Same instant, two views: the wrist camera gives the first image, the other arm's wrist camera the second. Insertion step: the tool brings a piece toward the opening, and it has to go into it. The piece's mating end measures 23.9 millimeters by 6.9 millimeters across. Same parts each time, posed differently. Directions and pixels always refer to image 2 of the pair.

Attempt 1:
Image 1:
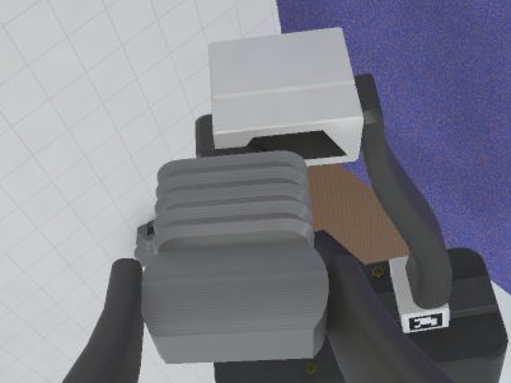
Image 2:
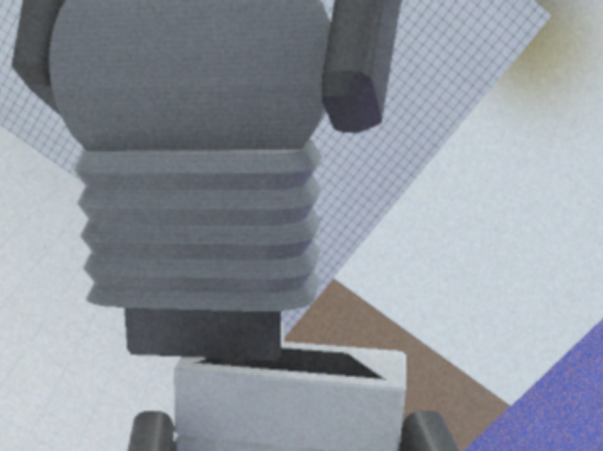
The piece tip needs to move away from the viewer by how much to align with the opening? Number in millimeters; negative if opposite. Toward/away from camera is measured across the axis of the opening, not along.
-1

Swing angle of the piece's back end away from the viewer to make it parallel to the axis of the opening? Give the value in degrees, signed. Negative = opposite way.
-2

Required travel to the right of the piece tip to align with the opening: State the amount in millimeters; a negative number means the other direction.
13
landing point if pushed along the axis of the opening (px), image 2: (207, 353)
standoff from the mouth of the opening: 1 mm

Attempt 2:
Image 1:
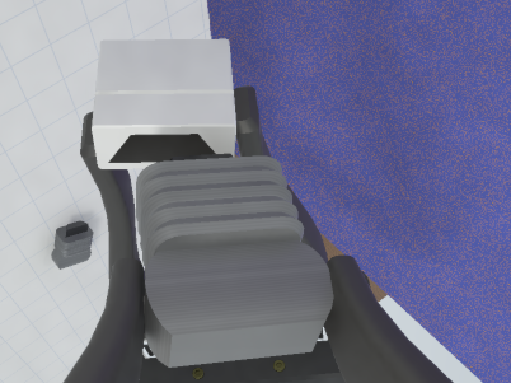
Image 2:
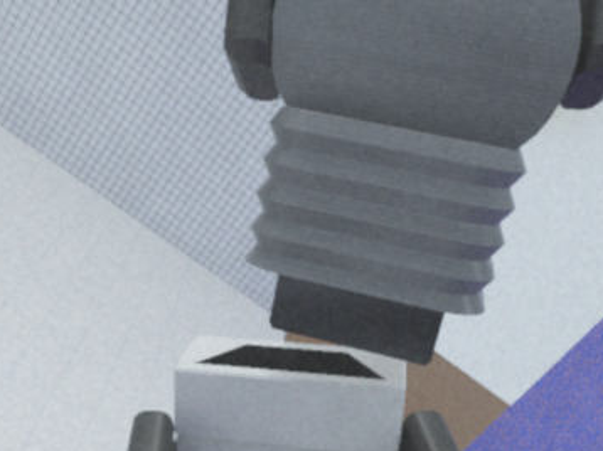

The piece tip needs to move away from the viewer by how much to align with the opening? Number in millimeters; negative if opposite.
2

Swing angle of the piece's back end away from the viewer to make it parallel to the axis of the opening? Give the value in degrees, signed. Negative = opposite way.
-3

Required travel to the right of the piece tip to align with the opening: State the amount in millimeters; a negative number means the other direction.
-8
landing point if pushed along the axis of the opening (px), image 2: (347, 367)
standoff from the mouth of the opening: 4 mm

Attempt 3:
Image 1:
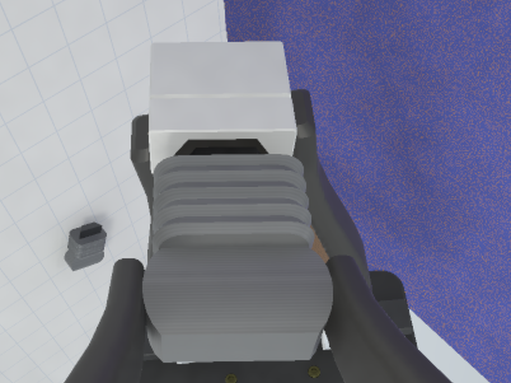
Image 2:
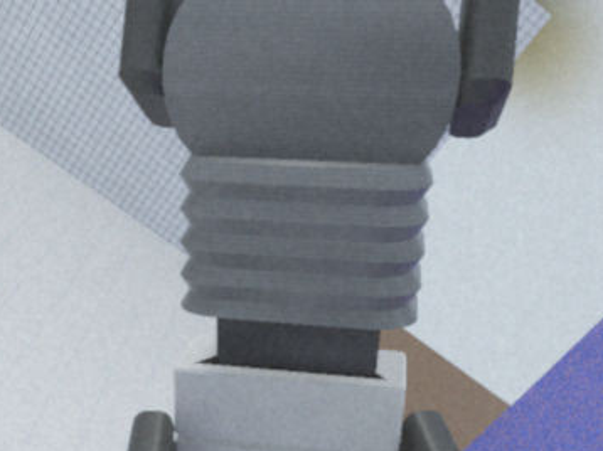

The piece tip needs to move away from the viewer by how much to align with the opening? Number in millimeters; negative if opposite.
1

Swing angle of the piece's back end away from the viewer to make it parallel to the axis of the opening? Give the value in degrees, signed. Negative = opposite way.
0

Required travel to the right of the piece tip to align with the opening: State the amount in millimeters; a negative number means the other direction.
-1
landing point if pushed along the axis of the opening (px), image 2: (297, 362)
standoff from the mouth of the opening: 0 mm
